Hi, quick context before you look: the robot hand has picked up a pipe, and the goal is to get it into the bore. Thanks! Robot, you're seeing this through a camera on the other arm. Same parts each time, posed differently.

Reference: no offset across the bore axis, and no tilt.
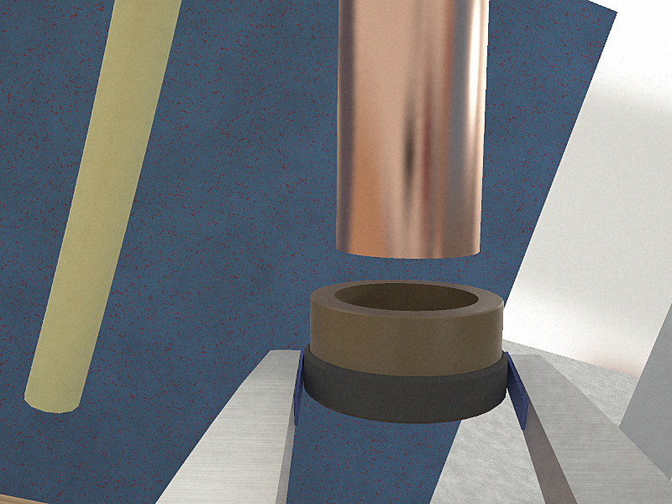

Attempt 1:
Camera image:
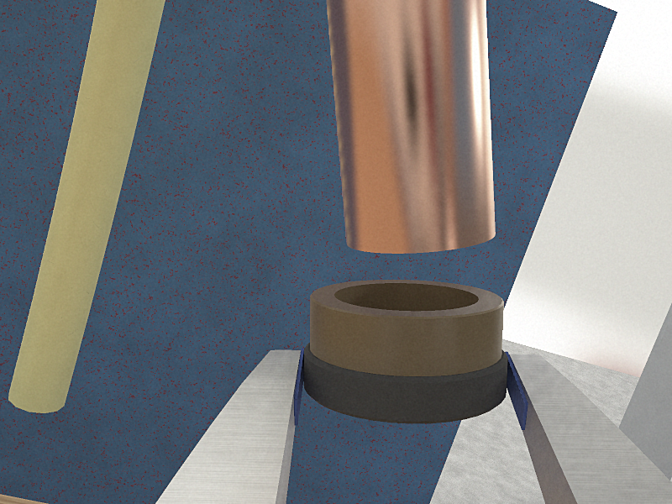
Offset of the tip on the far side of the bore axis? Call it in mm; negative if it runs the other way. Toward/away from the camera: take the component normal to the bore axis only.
-5.5
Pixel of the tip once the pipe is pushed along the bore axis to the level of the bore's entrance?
(418, 300)
